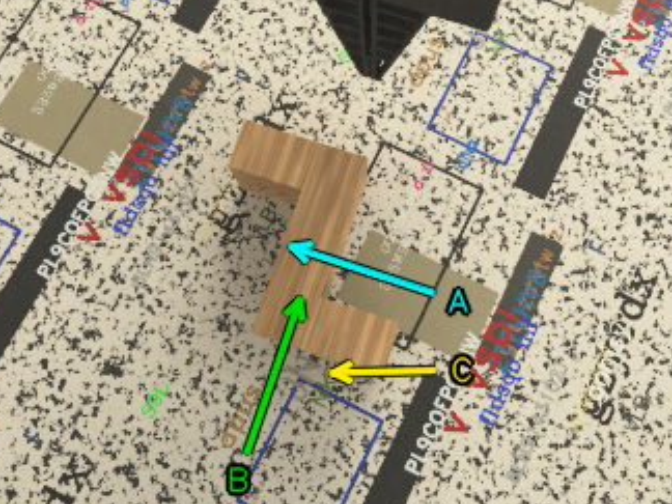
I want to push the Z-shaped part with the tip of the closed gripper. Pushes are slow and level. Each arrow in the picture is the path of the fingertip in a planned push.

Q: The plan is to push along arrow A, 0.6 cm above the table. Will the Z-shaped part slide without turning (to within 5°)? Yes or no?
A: Yes
